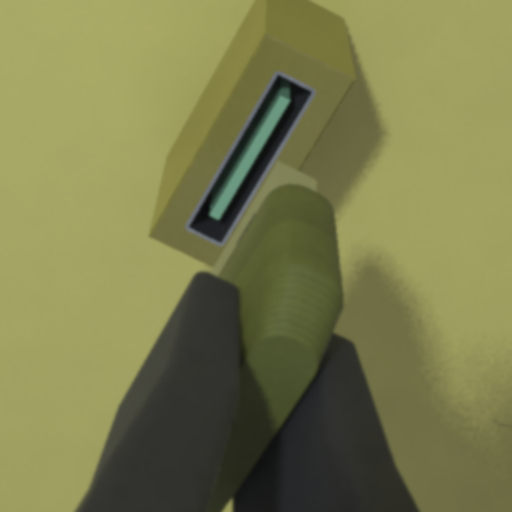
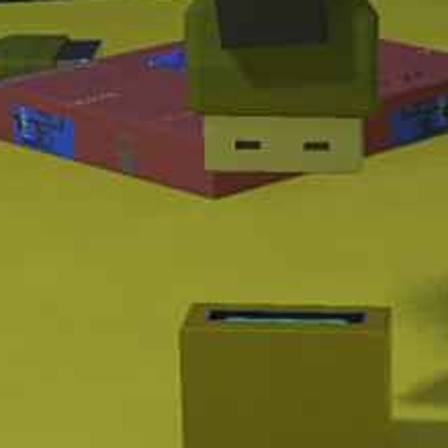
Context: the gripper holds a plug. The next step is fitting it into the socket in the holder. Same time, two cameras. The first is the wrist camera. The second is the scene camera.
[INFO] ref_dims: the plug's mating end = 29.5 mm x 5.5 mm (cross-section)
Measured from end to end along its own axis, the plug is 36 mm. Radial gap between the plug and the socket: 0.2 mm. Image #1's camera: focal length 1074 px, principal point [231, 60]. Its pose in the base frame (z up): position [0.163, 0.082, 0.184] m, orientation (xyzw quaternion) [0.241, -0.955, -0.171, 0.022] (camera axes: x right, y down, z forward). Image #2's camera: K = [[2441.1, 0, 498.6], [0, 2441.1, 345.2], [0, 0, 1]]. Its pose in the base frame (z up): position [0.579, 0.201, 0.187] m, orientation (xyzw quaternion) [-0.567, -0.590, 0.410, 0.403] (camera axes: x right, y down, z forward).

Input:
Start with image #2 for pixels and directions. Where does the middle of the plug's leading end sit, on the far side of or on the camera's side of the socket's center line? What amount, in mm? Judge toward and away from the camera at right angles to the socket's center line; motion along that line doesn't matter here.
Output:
Camera's side, 0.1 mm
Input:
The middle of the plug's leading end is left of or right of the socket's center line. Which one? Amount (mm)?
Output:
Right, 0.2 mm
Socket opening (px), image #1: [248, 161]
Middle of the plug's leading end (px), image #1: [241, 259]
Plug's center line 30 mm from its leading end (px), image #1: [232, 406]
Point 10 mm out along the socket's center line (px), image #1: [247, 190]
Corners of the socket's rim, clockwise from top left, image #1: [278, 74], [312, 91], [221, 243], [188, 227]
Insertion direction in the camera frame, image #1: [0.04, -0.34, 0.94]
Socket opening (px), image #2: [286, 316]
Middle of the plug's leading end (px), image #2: [284, 168]
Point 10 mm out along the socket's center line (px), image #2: [285, 267]
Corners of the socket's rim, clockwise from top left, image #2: [212, 310], [365, 313], [362, 323], [207, 320]
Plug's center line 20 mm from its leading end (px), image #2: [282, 65]
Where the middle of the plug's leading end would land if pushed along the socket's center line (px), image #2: [287, 317]
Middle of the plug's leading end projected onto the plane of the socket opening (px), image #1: [247, 161]
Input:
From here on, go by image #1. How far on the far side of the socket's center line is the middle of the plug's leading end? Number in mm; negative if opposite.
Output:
0.1
